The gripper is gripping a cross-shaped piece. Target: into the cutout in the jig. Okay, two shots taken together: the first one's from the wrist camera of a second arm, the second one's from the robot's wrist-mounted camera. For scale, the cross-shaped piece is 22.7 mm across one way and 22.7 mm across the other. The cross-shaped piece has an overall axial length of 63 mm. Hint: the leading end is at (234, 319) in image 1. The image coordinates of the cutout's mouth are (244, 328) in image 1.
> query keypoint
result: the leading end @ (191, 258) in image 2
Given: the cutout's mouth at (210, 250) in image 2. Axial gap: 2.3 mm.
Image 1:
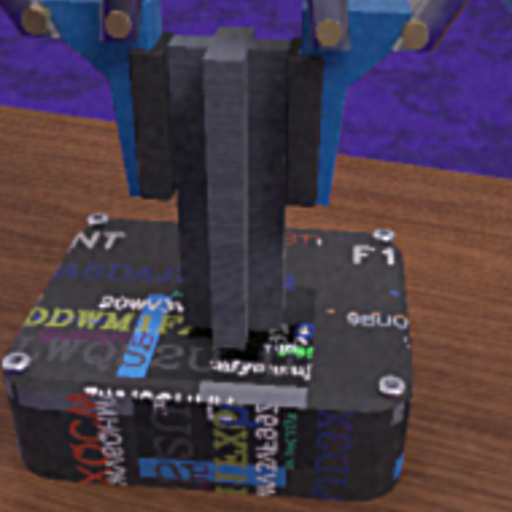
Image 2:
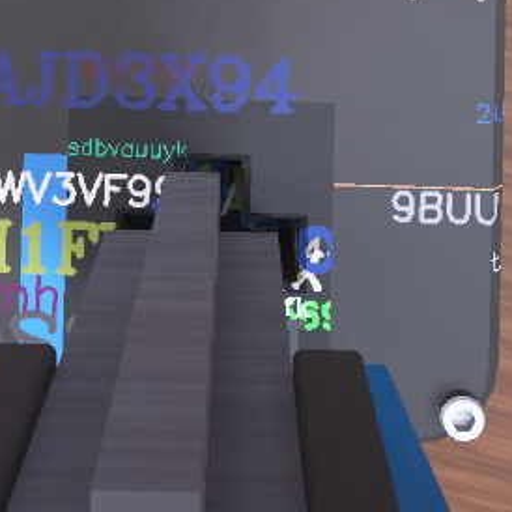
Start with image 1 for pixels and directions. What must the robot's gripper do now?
Move the cross-shaped piece 2.4 mm to the right. Then push it straight in.
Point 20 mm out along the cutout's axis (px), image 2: (204, 324)
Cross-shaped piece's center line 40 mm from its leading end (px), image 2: (169, 446)
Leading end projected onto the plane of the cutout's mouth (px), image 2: (192, 251)
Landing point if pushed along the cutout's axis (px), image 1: (234, 328)
